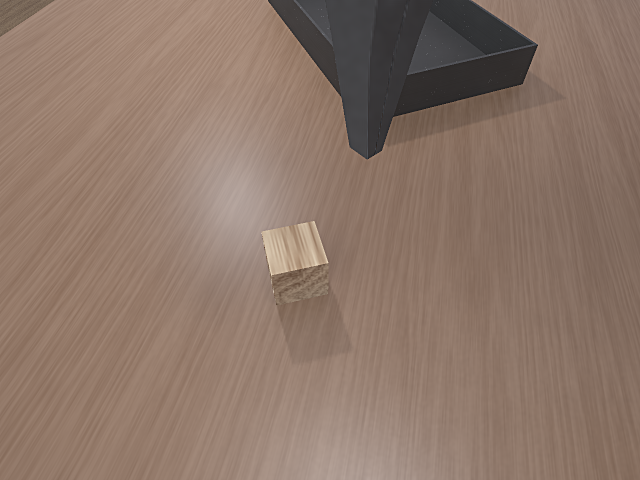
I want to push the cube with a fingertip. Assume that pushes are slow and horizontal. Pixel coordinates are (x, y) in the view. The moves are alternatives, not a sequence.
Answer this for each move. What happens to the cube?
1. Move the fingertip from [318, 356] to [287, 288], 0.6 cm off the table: It slides, and turns clockwise by about 15° (seen from above).
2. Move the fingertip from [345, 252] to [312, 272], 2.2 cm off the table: It slides, and turns clockwise by about 30° (seen from above).
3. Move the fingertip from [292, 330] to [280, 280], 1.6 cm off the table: It slides, and turns clockwise by about 25° (seen from above).
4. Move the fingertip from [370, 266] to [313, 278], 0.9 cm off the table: It slides, and turns clockwise by about 20° (seen from above).
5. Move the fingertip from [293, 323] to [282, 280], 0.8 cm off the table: It slides, and turns clockwise by about 25° (seen from above).
